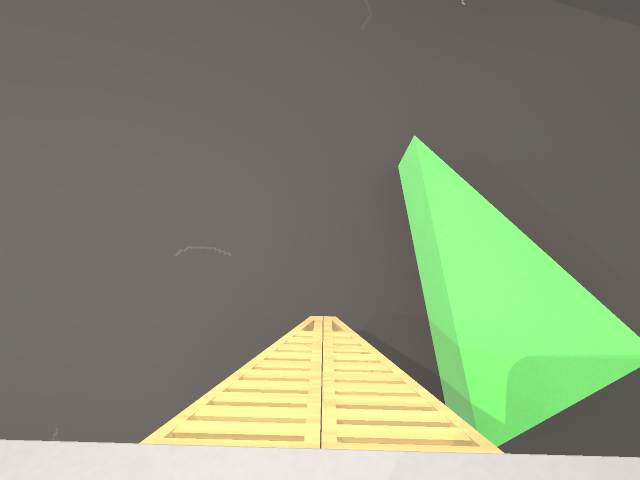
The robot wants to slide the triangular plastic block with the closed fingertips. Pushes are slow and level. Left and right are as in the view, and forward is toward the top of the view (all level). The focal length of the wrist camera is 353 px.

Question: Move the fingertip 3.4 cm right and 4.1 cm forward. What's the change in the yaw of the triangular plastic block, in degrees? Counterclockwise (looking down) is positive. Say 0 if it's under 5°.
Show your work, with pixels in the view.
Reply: The push goes from [322, 333] to [447, 177].
In the view, it goes mostly up.
The center of mass is at [494, 305].
The push's line passes left of the center of mass.
Pushing up, left of the center of mass, turns it clockwise.
Answer: -28

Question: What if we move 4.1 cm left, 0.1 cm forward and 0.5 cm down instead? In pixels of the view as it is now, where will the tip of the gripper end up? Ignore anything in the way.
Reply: [167, 329]

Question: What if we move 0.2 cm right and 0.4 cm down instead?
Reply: [331, 332]

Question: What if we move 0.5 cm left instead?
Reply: [303, 333]
